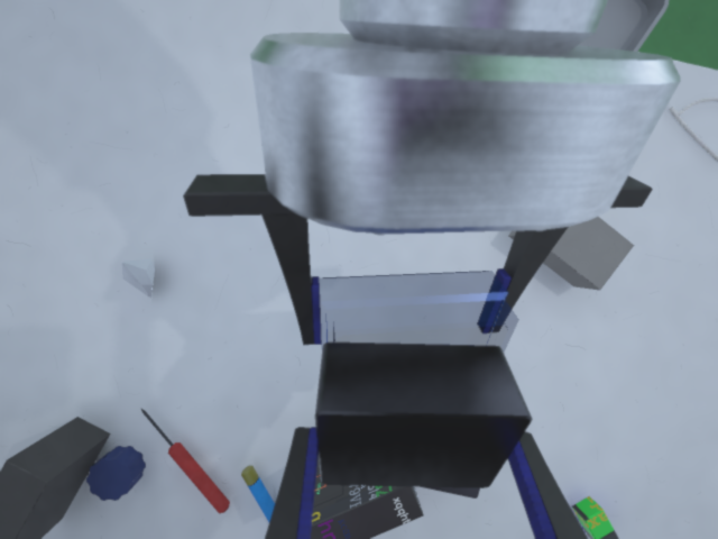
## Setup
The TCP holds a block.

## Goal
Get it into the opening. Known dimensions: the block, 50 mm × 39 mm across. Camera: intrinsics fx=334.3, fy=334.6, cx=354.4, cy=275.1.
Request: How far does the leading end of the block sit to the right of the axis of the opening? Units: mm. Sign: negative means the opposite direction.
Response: -4
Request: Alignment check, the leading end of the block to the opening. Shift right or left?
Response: right
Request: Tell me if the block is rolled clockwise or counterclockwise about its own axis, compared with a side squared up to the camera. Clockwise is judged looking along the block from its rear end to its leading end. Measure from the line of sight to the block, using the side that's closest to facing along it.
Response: clockwise
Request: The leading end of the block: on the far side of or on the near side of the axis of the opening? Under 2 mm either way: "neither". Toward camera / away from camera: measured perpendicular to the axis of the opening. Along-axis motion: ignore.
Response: neither
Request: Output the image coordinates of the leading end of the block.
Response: [405, 384]
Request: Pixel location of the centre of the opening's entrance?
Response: [415, 374]
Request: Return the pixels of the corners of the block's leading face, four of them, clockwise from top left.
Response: [324, 341], [501, 345], [469, 419], [327, 416]
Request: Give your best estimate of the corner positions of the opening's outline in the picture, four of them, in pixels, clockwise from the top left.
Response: [334, 335], [510, 324], [475, 403], [334, 416]
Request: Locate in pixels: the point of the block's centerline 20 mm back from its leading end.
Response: [413, 450]
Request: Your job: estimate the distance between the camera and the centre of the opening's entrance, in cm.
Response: 11.3 cm
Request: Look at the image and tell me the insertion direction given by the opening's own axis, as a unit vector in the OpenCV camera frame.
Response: [-0.12, -0.60, 0.79]
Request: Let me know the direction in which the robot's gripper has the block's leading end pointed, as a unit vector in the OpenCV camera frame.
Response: [0.01, -0.60, 0.80]
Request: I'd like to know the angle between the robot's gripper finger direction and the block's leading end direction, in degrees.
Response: 0°
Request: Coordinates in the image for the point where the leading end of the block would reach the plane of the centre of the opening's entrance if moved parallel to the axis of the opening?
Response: [402, 375]
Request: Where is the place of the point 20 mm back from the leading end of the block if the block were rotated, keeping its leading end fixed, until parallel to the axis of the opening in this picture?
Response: [422, 450]
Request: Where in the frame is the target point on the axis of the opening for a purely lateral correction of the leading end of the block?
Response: [418, 383]
